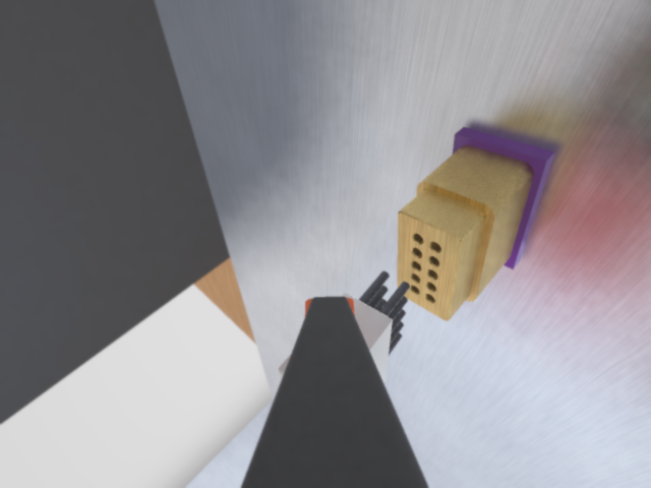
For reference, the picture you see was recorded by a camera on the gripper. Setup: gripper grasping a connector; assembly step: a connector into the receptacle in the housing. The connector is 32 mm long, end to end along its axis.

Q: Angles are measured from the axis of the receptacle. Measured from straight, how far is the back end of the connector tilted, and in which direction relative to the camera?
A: 2.3°, toward the camera

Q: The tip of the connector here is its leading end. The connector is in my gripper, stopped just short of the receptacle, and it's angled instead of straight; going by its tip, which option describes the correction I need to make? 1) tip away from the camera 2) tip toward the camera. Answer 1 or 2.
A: 2

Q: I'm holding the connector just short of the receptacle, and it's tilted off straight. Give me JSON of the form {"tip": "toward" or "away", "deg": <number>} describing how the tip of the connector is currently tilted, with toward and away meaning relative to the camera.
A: {"tip": "away", "deg": 2.3}

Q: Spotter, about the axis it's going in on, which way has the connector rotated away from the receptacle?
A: Clockwise

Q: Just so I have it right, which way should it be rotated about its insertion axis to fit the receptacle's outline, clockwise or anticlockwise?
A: Anticlockwise

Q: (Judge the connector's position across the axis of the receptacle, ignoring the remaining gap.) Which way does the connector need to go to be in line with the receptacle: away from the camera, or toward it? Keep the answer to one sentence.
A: It needs to go away from the camera.

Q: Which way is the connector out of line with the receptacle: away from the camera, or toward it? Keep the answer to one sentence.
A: It is out of line toward the camera.

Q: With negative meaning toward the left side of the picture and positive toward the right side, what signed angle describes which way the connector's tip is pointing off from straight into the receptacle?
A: -5.0°
